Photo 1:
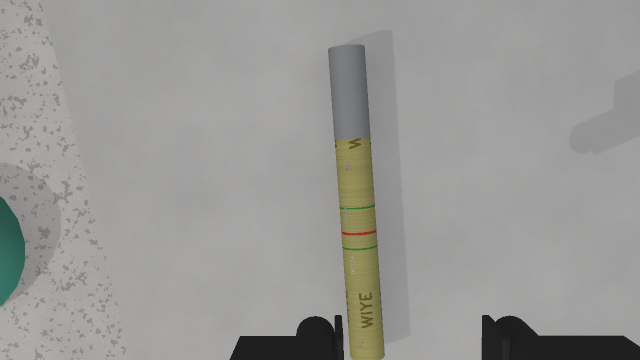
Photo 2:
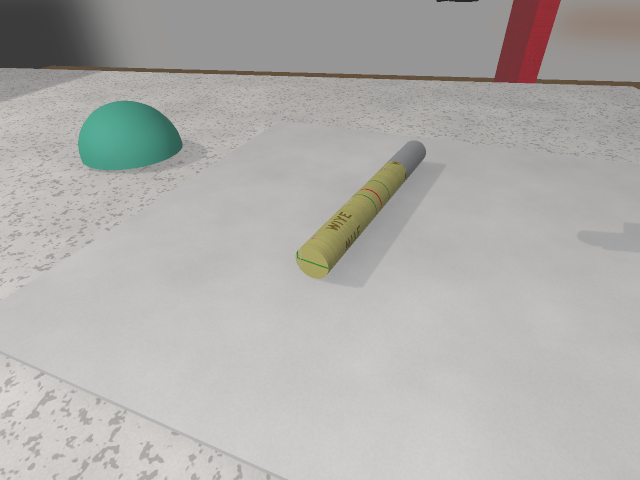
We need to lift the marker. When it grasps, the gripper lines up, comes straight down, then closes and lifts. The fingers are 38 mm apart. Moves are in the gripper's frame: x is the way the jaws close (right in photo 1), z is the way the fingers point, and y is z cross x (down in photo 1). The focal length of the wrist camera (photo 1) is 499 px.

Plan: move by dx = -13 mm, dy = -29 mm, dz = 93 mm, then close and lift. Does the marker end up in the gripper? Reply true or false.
true
